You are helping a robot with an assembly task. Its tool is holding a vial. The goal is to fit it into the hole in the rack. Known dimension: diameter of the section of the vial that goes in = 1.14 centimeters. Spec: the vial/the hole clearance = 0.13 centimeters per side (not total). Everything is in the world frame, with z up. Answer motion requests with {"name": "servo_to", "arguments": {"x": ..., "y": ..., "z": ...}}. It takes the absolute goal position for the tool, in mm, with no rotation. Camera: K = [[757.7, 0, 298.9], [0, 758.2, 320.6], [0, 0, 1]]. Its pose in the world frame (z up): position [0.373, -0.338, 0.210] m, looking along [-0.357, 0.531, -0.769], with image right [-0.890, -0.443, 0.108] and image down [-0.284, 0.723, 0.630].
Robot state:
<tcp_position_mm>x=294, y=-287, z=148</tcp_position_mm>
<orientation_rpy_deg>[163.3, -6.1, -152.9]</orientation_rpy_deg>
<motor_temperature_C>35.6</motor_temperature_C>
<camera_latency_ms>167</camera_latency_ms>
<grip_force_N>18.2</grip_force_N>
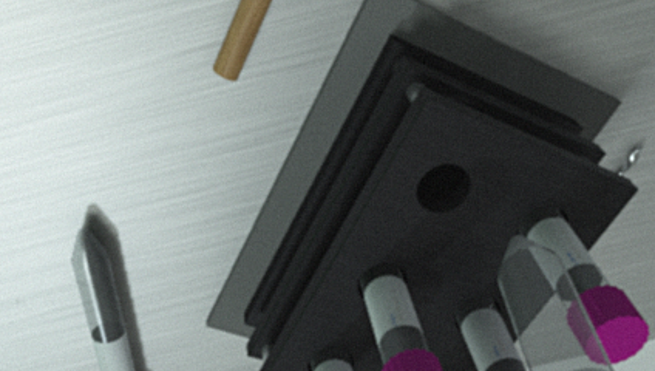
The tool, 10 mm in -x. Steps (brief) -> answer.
Now at x=294, y=-287, z=148
Move by x=-10, y=0, z=0
x: 294 - 10 = 284
y: -287 + 0 = -287
z: 148 + 0 = 148
Answer: {"name": "servo_to", "arguments": {"x": 284, "y": -287, "z": 148}}
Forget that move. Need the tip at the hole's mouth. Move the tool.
{"name": "servo_to", "arguments": {"x": 286, "y": -272, "z": 99}}
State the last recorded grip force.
18.2 N
